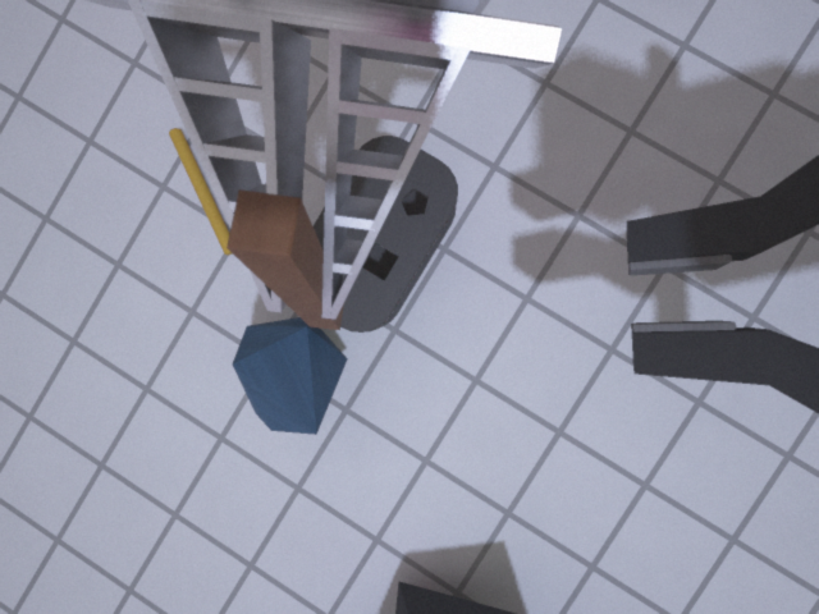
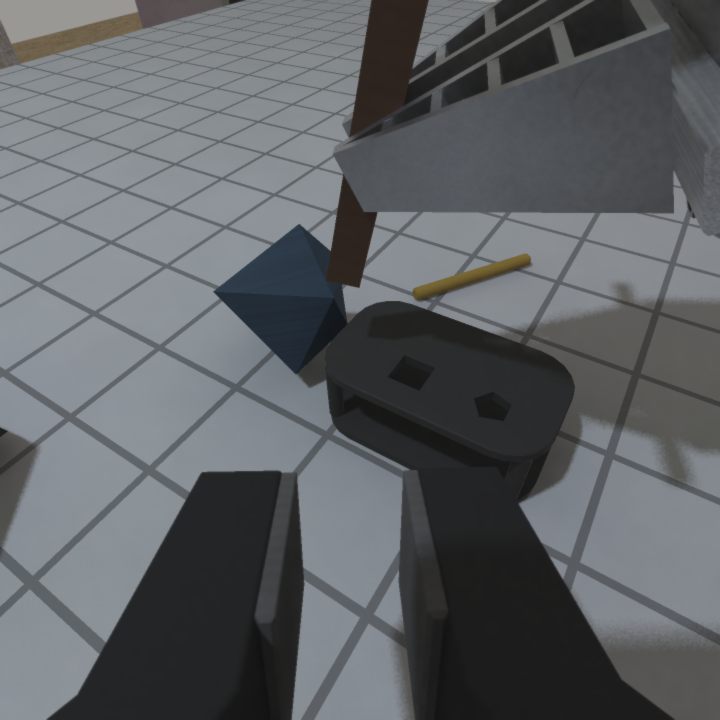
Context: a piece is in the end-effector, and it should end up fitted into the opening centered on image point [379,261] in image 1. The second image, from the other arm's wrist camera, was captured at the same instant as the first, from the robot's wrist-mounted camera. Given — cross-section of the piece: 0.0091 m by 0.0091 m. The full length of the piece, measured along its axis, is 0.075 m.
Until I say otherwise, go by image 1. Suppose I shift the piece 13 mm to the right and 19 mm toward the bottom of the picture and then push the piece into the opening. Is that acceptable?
Not yet. That move goes the wrong way. Swing the piece's rear end 7 degrees to the left and 11 degrees toward the bottom of the picture, pivoting on its tip. Turn it 24 degrees clockwise, as seen from its rear end. Move the piece 13 mm to the right and 19 mm toward the top of the picture. Then guide it straight in.
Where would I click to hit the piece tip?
(327, 314)
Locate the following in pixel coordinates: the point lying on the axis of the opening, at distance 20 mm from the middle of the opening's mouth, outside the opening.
(371, 255)
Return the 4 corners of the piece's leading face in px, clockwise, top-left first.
(315, 297), (344, 301), (340, 330), (310, 326)
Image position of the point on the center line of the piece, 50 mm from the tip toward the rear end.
(296, 269)
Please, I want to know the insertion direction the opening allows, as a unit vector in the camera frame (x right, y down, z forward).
[0.07, 0.00, 1.00]
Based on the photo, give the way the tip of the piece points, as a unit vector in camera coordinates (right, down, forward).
[-0.05, 0.19, 0.98]
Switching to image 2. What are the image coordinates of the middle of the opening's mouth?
(411, 372)
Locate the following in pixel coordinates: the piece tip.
(345, 273)
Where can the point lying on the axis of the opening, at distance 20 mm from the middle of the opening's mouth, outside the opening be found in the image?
(415, 320)
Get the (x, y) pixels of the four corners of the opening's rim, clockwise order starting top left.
(404, 355), (435, 367), (419, 390), (387, 376)
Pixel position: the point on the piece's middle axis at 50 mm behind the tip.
(383, 85)
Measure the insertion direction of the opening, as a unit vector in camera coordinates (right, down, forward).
[0.02, 0.70, 0.72]
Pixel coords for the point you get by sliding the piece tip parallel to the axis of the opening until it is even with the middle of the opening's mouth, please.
(348, 343)
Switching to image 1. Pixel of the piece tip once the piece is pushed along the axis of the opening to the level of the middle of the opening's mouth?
(345, 313)
